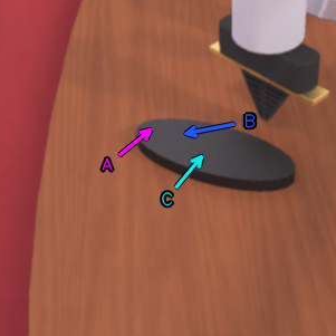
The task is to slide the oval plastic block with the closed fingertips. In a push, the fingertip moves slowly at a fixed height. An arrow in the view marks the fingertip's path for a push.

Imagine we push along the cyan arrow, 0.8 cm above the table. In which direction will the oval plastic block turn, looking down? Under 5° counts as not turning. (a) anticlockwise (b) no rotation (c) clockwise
c
